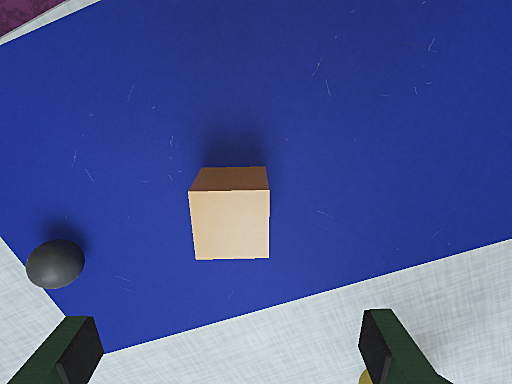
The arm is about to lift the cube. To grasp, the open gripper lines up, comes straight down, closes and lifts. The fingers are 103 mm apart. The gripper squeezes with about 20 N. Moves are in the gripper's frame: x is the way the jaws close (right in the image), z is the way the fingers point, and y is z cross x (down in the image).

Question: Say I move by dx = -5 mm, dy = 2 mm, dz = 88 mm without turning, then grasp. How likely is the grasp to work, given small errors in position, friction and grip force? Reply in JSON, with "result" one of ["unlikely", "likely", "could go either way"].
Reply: {"result": "could go either way"}

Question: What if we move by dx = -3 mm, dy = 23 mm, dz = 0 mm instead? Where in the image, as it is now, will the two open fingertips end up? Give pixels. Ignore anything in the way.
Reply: [104, 374] and [346, 367]

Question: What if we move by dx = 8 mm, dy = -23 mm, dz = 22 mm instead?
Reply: [132, 252] and [368, 247]
